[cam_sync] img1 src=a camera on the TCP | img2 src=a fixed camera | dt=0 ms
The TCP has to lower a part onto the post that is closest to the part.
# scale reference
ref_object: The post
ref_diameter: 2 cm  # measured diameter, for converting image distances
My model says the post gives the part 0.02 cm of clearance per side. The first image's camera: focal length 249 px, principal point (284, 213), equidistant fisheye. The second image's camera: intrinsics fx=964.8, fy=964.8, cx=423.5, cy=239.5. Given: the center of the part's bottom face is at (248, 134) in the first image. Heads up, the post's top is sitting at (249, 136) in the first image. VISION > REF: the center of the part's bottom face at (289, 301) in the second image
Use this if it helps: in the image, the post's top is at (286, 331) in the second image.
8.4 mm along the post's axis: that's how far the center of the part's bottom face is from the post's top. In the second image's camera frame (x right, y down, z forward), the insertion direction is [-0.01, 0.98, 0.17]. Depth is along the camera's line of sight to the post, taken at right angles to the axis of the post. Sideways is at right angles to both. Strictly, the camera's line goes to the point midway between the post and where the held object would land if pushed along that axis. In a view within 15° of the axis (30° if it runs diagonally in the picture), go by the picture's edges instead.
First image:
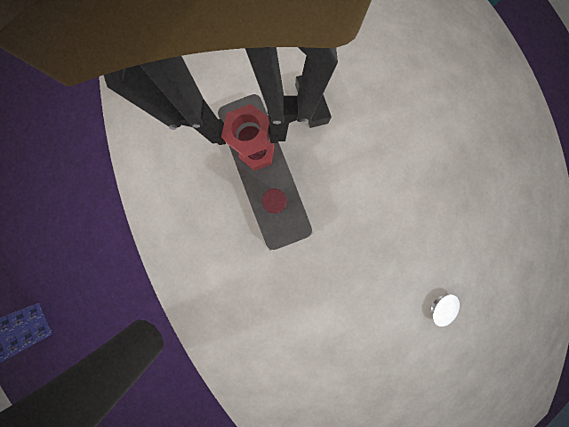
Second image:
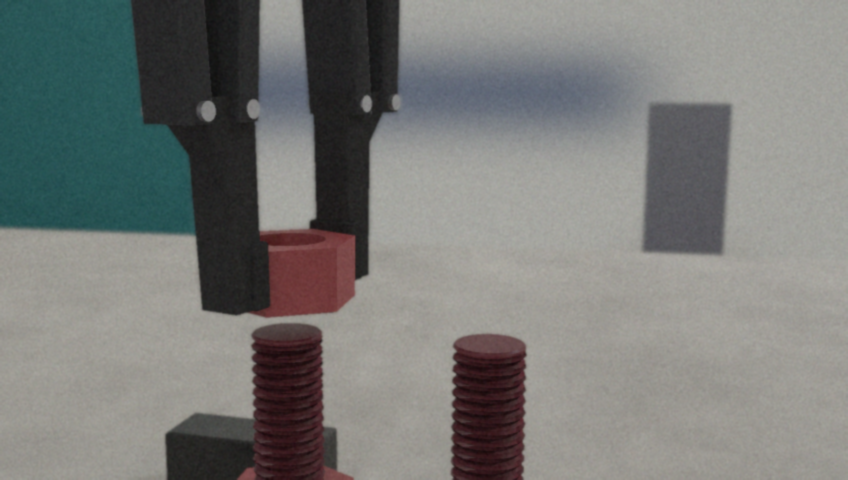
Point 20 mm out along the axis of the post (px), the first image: (246, 129)
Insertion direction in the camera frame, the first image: [0.00, -0.02, 1.00]
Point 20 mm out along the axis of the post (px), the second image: (285, 259)
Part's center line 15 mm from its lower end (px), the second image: (288, 246)
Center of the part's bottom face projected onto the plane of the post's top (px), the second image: (289, 331)
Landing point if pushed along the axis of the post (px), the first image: (250, 137)
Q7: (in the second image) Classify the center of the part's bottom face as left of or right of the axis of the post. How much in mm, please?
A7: Right, 0.7 mm
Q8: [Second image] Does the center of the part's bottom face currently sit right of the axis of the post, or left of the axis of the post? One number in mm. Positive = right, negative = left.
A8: 0.7
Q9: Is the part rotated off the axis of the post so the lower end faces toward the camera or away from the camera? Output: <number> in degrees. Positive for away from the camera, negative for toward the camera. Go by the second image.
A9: 0
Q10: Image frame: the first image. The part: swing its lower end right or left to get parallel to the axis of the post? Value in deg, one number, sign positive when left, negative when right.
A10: 0
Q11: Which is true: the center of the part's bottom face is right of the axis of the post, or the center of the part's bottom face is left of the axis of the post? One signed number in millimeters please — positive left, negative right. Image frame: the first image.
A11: -0.2
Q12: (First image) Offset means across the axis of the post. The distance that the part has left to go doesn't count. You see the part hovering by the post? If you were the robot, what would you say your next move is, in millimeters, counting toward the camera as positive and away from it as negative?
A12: -0.7 mm
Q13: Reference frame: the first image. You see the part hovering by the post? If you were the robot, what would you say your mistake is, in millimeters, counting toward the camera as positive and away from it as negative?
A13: +0.7 mm
